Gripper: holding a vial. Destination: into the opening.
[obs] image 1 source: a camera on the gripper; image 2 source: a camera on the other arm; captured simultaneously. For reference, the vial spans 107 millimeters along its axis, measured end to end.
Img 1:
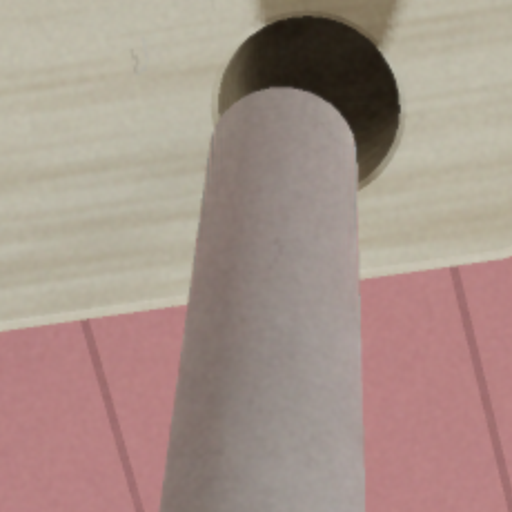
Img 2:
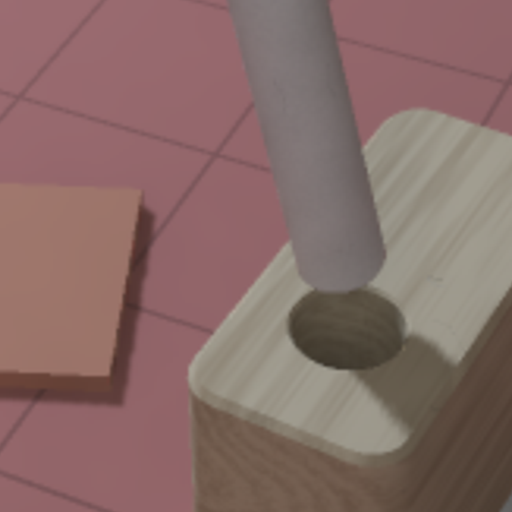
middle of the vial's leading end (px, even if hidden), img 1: (283, 152)
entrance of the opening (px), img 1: (308, 108)
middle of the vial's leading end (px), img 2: (343, 265)
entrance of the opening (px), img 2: (348, 325)
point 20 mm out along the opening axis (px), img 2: (351, 218)
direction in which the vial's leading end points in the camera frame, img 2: [0.24, 0.79, 0.57]
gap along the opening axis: 9.1 mm
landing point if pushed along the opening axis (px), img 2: (342, 313)
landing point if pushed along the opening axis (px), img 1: (293, 132)
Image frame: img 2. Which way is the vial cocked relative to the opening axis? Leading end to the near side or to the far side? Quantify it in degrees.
3 degrees to the near side
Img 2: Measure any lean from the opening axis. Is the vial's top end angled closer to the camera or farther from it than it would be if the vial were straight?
It's angled farther from the camera.
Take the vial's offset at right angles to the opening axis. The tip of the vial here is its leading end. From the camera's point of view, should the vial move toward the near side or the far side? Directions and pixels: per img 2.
Toward the near side.
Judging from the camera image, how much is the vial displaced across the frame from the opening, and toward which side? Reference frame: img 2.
1.0 mm toward the left
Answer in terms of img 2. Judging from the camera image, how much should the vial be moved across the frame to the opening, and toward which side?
1.0 mm toward the right
